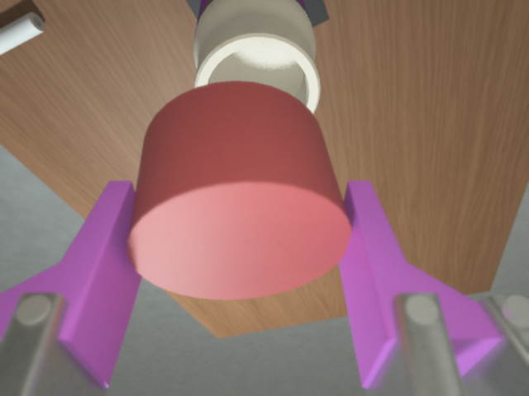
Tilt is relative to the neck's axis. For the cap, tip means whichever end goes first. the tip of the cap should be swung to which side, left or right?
right

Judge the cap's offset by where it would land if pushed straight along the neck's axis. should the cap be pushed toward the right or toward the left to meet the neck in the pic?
toward the right

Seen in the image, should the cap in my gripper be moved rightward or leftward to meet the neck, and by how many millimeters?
Rightward, 7 mm

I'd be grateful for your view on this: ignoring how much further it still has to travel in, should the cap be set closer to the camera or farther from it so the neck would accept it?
farther

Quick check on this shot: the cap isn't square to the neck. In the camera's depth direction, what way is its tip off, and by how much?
Toward the camera, 4°

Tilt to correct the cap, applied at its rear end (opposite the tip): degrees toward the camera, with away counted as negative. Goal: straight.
4°
